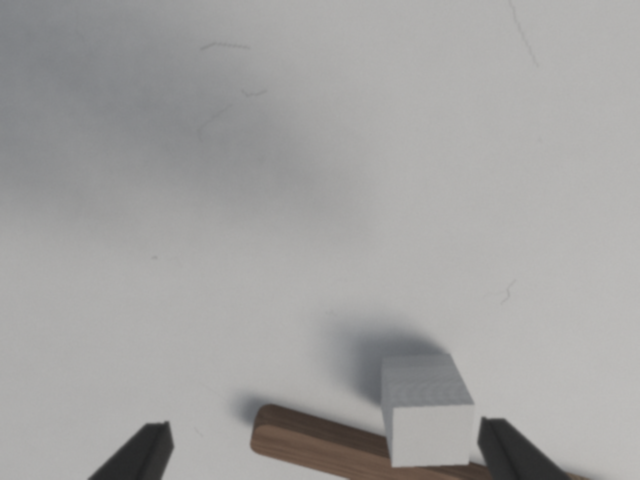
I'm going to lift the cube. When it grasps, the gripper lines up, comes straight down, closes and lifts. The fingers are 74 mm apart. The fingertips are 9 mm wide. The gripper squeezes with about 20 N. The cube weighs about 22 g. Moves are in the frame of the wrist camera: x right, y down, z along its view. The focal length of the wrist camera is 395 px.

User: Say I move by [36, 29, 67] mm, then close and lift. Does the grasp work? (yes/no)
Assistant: yes

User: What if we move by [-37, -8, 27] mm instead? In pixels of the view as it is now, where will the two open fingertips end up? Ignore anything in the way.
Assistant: [85, 364] and [323, 360]

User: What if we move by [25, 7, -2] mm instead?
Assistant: [276, 466] and [588, 462]
